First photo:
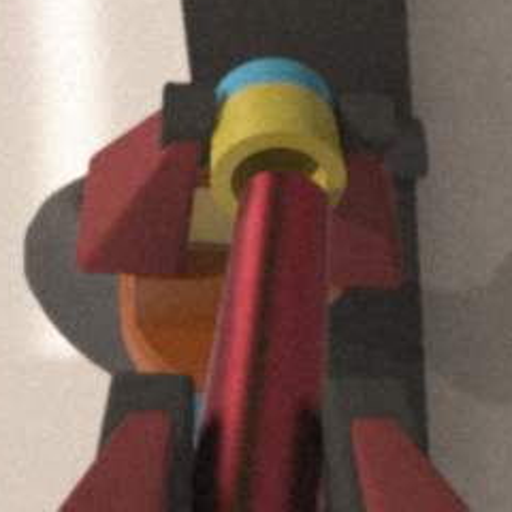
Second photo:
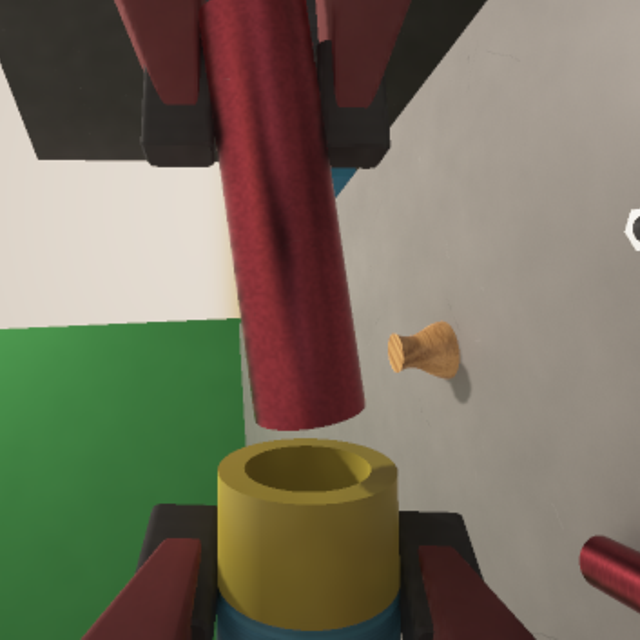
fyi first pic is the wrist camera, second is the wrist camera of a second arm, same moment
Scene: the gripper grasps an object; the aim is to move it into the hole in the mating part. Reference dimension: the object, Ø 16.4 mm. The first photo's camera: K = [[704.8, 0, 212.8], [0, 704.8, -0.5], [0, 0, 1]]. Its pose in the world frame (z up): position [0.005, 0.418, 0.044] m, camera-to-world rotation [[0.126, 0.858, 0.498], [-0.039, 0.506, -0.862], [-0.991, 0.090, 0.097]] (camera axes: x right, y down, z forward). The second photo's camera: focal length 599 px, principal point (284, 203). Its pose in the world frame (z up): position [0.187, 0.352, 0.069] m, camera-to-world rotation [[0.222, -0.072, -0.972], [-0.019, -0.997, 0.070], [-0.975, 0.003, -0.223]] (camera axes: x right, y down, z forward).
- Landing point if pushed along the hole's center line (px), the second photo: (310, 461)
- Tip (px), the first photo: (284, 204)
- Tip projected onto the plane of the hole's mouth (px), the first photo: (282, 175)
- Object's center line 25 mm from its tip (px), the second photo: (285, 241)
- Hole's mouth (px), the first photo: (278, 183)
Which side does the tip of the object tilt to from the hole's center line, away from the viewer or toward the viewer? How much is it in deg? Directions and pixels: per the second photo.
2° away
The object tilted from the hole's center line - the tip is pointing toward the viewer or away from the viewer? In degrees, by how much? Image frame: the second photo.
2° away
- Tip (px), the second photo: (310, 410)
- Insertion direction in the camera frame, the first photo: [0.02, -0.50, 0.86]
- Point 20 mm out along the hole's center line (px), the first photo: (285, 272)
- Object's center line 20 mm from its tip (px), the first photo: (274, 302)
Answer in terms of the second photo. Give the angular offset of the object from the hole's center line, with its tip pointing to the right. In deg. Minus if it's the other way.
8
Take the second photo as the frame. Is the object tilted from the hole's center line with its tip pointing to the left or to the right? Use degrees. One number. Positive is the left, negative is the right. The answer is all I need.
-8
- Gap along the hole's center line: 7 mm
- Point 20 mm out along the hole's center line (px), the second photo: (306, 323)
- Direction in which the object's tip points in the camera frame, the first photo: [0.16, -0.51, 0.84]
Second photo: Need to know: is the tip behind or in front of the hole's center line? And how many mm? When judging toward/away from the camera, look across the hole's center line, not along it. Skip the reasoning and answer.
2 mm behind
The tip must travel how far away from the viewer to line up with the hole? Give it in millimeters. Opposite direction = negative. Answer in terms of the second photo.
-2
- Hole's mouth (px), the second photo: (307, 466)
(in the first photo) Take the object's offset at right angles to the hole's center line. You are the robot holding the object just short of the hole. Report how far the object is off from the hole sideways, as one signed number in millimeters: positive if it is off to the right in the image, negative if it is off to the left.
+1 mm
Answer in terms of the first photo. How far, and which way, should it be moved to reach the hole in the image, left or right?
1 mm left
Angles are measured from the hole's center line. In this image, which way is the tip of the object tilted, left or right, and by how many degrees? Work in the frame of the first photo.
Right, 8 degrees
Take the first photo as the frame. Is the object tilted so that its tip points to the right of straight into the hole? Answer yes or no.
yes
